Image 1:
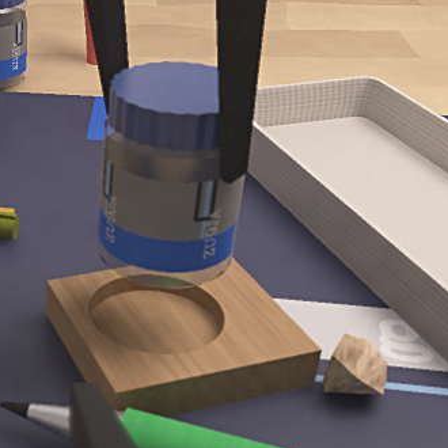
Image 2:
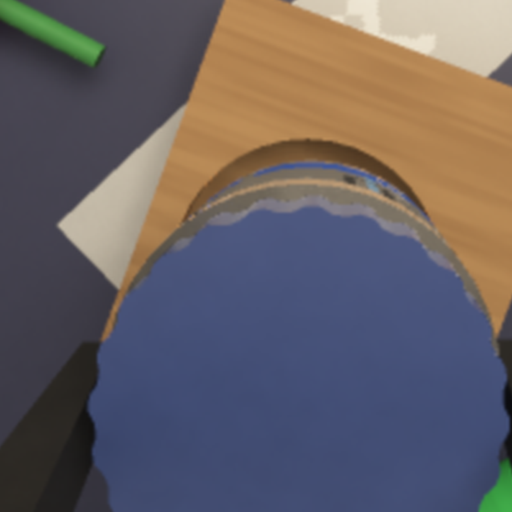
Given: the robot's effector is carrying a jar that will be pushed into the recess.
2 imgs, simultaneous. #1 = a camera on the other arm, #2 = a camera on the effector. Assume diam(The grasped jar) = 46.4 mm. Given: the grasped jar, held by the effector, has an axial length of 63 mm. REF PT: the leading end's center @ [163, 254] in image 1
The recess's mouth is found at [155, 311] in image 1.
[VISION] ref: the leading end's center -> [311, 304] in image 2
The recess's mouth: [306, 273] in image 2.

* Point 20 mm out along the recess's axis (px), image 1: [160, 266]
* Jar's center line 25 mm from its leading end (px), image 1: [169, 191]
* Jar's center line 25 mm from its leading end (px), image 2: [307, 337]
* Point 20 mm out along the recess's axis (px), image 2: [304, 292]
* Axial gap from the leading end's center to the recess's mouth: 0.0261 m
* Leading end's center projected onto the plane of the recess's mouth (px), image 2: [313, 277]
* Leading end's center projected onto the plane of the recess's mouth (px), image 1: [156, 314]

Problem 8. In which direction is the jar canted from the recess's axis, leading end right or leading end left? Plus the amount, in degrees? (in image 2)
0°

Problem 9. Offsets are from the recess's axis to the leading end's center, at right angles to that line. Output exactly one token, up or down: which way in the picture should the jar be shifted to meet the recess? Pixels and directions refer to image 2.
up

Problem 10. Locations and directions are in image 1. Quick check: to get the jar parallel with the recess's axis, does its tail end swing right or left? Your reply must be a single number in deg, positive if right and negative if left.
0
